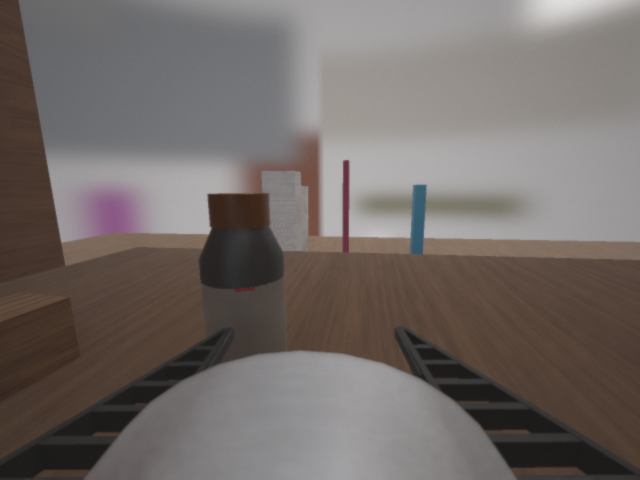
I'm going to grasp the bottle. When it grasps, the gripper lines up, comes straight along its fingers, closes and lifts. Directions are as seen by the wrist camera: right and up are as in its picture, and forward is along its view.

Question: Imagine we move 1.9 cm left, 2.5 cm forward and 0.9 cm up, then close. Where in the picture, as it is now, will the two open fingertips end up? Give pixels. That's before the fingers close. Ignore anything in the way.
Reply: (211, 298) and (343, 298)

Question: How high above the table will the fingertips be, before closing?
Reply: 4.9 cm

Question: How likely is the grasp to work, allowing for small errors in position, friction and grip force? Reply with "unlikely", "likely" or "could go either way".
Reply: unlikely

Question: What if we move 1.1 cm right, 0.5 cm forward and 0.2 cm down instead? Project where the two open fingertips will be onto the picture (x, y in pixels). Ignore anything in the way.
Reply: (263, 333) and (416, 332)

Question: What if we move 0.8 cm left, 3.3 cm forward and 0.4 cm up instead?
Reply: (238, 305) and (363, 304)
